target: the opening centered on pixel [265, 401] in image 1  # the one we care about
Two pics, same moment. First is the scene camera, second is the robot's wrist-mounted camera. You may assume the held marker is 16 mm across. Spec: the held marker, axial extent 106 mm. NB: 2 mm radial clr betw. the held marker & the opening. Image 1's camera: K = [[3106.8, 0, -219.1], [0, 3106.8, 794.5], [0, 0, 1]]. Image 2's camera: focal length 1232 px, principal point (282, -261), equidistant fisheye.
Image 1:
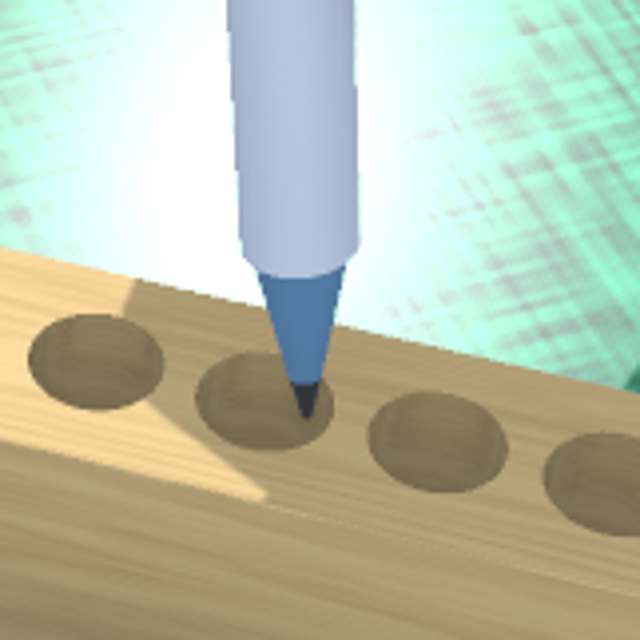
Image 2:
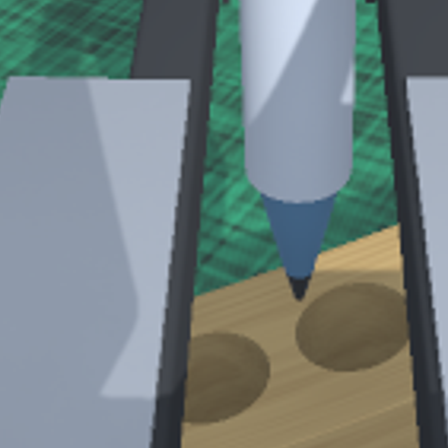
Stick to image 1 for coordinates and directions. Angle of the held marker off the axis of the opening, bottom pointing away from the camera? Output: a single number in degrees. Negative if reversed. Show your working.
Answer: If it were straight, the held marker would be seen about 45° from end-on
It's seen about 50° from end-on
Its upper end leans 50 - 45 = 5° farther from the camera, so its bottom points closer to the camera
=> -5
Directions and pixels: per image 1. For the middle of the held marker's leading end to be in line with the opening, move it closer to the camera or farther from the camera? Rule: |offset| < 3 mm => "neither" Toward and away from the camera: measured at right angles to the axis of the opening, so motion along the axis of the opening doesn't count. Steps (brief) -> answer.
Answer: Image 1: bottom at (306, 415), opening at (265, 401)
Image 2: bottom at (299, 297), opening at (354, 325)
Let g be the gap along the axis, d the offset away from image 1's camera, and s the offset to the right in image 1
s ≈ 6.2 mm
In image 1 it looks -1.1 mm out along the axis: 0.71 g + 0.71 d - 0.01 s = -1.1
In image 2 it looks 6.9 mm out along the axis: 0.67 g - 0.72 d - 0.2 s = 6.9
Solving: g = 5.1 mm, d = -6.6 mm
=> Farther
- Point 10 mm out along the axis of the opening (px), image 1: (273, 351)
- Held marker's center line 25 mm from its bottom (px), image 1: (301, 272)
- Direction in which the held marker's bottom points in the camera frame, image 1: [0.15, 0.69, 0.71]
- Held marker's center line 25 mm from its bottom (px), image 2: (298, 190)
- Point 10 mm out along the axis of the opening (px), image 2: (344, 286)
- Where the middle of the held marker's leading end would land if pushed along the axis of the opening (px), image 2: (305, 317)
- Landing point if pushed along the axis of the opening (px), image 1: (302, 440)
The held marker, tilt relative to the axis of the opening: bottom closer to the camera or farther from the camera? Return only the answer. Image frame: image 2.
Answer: Farther
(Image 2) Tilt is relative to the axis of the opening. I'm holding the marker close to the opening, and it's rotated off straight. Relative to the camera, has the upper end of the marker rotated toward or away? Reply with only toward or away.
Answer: toward
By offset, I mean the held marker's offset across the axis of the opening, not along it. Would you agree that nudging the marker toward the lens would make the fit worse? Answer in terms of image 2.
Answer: No
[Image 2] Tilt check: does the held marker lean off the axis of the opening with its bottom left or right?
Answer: Left
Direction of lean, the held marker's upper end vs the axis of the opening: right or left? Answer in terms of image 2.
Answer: Right
